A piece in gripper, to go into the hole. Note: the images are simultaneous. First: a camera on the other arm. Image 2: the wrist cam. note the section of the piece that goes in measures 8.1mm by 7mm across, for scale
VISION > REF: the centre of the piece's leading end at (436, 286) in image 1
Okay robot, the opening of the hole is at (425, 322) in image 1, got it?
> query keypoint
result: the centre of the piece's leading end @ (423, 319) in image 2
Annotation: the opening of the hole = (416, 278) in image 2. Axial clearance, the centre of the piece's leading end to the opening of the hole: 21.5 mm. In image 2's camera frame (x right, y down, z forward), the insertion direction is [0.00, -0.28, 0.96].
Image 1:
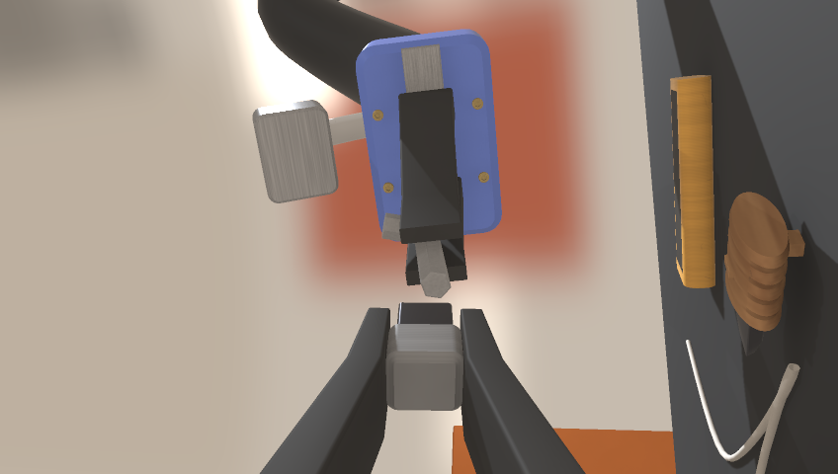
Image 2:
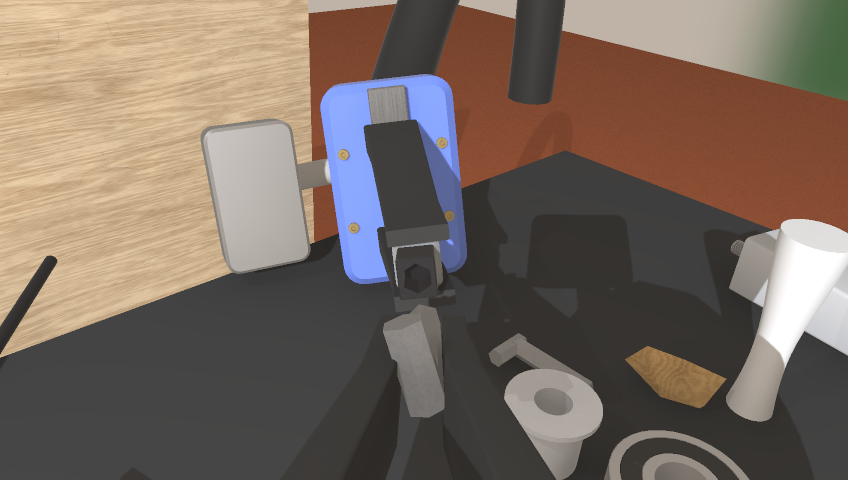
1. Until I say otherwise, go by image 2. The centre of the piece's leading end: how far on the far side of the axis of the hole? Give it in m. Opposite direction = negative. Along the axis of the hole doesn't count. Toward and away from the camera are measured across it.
0.002

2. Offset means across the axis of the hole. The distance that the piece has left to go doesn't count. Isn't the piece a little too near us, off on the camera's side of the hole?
No

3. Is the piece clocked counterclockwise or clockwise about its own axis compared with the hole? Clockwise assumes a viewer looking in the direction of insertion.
Counterclockwise

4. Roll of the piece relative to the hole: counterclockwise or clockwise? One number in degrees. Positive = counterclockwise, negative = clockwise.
10

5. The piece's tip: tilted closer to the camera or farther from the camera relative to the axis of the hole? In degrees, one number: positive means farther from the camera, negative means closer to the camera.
4

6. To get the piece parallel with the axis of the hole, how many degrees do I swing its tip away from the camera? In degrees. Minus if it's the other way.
-4

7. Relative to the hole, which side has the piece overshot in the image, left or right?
Right
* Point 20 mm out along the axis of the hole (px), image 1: (425, 282)
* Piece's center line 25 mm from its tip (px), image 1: (428, 247)
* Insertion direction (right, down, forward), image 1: [-0.01, 0.38, -0.92]
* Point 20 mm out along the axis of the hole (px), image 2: (415, 306)
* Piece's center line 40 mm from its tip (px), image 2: (422, 393)
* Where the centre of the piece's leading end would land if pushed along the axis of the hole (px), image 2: (424, 287)
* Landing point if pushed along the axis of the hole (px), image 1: (437, 329)
